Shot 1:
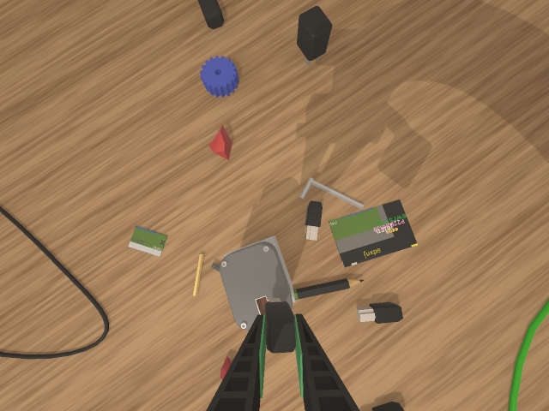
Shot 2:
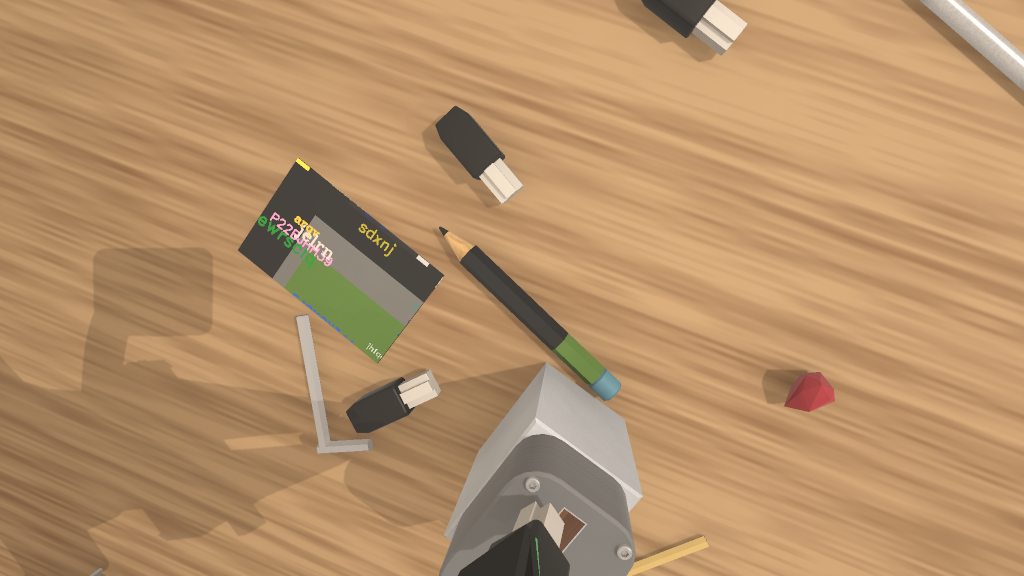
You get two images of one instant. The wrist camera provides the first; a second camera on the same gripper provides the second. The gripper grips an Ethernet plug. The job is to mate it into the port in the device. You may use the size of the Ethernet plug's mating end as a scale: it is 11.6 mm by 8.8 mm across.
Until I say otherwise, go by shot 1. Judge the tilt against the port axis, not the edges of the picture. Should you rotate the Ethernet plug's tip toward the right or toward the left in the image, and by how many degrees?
Toward the right, 6°

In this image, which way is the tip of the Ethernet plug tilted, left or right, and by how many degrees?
Left, 6 degrees

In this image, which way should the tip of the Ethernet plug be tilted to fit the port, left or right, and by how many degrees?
Right, 6 degrees

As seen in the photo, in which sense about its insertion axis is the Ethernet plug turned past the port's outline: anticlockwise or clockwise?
clockwise

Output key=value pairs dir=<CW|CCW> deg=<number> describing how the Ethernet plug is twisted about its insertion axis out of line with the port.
dir=CW deg=18

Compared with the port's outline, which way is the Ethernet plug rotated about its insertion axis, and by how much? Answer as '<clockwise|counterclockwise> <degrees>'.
clockwise 18

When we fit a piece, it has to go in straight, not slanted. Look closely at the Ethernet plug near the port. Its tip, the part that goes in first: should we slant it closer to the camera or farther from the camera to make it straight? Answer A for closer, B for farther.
A

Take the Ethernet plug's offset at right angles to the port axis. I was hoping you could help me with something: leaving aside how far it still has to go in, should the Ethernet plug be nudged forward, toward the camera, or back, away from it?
back

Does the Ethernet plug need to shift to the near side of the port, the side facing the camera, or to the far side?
far

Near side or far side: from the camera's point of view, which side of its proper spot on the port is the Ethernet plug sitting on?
Near side

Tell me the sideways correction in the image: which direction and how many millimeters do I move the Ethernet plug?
Left, 7.5 mm

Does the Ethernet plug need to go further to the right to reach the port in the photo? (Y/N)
N

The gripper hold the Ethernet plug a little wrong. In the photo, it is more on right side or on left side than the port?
Right side
